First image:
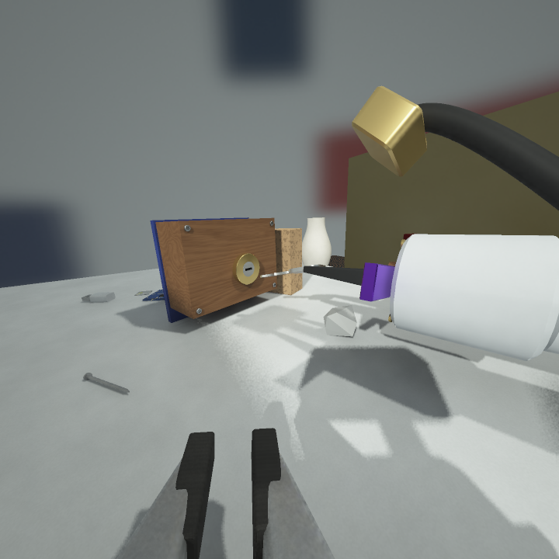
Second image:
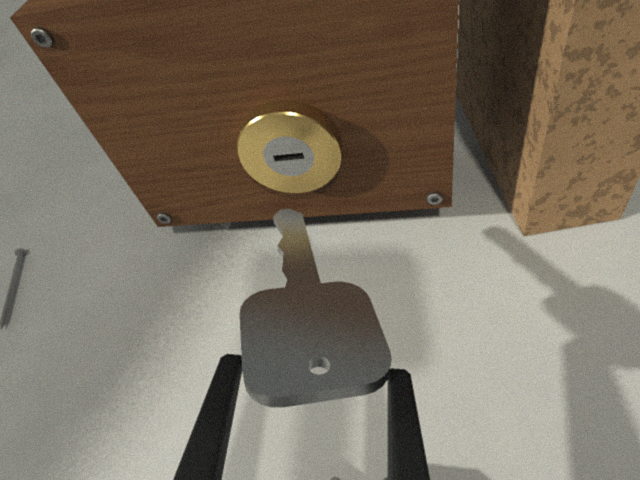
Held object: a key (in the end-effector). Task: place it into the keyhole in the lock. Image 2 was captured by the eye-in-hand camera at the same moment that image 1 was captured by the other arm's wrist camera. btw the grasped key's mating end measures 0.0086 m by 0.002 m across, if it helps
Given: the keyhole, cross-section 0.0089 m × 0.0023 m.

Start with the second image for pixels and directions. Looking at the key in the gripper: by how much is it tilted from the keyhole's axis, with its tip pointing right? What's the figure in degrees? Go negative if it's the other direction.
-11.7

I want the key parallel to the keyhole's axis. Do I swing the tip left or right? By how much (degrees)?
Right, 11.7°

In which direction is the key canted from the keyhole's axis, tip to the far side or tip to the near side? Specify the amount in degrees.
Far side, 17.9°

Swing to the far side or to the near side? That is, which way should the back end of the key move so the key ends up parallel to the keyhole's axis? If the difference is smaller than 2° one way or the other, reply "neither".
Far side
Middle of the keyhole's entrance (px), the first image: (248, 269)
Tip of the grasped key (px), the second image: (284, 212)
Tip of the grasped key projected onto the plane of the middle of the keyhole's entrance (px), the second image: (292, 170)
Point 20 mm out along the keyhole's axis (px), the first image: (263, 271)
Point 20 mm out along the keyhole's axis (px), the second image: (278, 208)
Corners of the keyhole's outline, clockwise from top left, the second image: (272, 155), (302, 152), (304, 158), (274, 161)
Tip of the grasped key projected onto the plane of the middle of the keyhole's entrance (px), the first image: (248, 274)
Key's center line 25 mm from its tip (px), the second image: (297, 270)

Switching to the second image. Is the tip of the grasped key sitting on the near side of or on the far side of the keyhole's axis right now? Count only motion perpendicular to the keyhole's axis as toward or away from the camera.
Far side
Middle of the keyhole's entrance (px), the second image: (288, 157)

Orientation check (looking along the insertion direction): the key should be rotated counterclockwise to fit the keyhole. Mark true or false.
True
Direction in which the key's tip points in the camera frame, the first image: [-0.89, 0.12, 0.44]
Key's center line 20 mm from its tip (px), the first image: (280, 273)
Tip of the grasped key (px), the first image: (261, 276)
